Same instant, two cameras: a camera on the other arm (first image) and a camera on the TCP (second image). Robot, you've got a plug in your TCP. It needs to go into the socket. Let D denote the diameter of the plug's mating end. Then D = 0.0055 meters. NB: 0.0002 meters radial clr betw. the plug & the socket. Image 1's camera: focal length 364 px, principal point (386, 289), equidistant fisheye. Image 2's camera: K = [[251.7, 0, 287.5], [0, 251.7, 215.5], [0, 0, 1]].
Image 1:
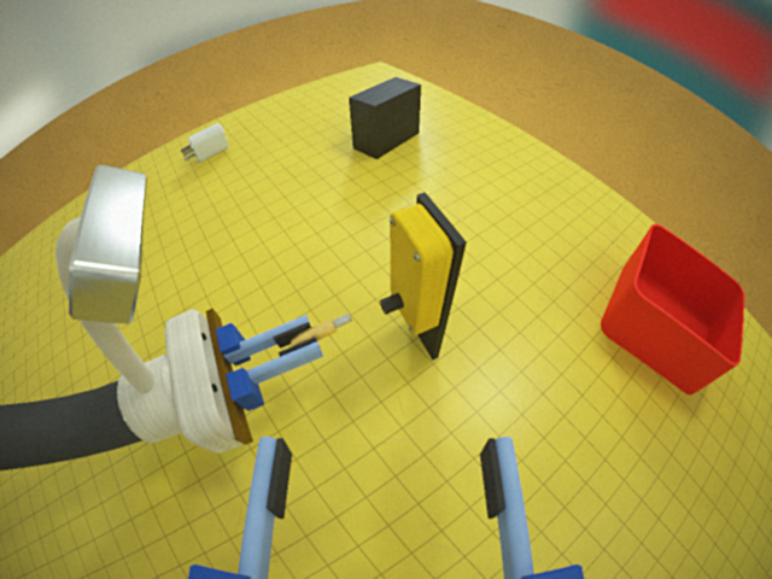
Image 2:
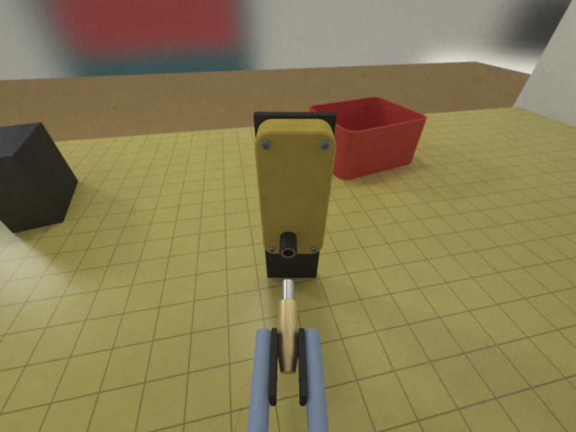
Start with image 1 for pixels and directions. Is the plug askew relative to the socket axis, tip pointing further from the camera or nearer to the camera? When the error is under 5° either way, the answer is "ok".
Nearer
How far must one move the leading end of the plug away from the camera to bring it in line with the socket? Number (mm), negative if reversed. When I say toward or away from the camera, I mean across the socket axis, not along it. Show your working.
Image 1: tip at (350, 316), socket at (382, 307)
Image 2: tip at (288, 280), socket at (288, 253)
Let g be the gap along the axis, d the offset away from image 1's camera, and s the offset downward in image 1
s ≈ -1.9 mm
In image 1 it looks 19.4 mm out along the axis: 0.98 g + 0.21 d = 19.4
In image 2 it looks -0.1 mm across the axis (right is positive): -0.51 d + 0.86 s = -0.1
Solving: g = 20.4 mm, d = -3.0 mm
Answer: 3.0
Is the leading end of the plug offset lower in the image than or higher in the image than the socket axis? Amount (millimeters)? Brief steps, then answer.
Tip at (350, 316), socket at (382, 307)
Gap along the axis ≈ 20.4 mm
Pushed straight in, it lands at (382, 304)
Its miss has a component of 3.2 px toward the top of the picture
Scale that way ≈ 1.67 px/mm
Offset = 3.2 / 1.67 = 1.9 mm
Answer: Higher, 1.9 mm
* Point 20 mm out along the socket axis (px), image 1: (352, 319)
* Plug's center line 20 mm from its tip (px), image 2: (288, 323)
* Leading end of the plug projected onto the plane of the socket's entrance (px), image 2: (288, 248)
